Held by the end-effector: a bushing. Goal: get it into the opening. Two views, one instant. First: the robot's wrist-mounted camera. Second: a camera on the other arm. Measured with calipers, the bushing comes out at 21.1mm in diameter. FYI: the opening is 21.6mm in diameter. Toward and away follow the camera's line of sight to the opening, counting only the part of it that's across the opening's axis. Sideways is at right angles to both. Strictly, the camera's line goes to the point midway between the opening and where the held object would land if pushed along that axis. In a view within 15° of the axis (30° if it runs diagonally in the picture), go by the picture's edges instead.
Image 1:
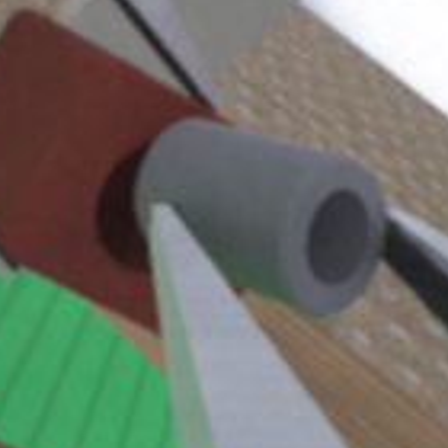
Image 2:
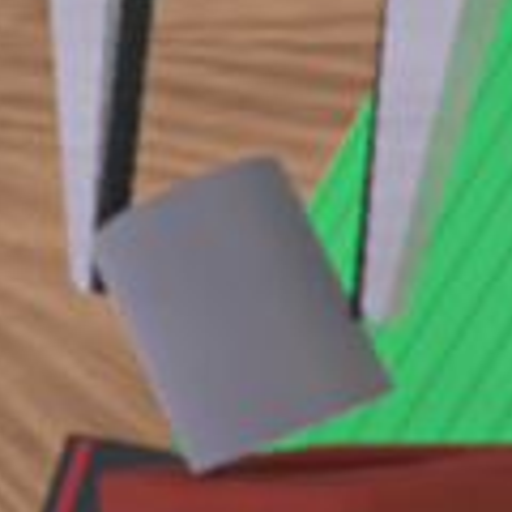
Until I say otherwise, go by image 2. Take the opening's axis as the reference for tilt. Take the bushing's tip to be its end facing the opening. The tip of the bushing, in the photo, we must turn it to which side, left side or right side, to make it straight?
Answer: left
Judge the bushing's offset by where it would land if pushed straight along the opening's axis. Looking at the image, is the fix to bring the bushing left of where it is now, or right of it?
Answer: The fix is to bring it right.
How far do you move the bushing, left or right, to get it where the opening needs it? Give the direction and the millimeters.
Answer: 3.7 mm right
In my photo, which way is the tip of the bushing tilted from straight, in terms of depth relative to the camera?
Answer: Toward the camera
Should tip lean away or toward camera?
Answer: away
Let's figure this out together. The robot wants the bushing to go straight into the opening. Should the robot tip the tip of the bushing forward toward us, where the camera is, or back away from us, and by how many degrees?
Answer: Back away from us, 2 degrees.
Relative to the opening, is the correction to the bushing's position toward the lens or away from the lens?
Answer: Away from the lens
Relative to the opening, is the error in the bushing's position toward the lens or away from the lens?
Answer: Toward the lens
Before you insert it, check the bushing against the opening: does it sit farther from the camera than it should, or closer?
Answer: Closer
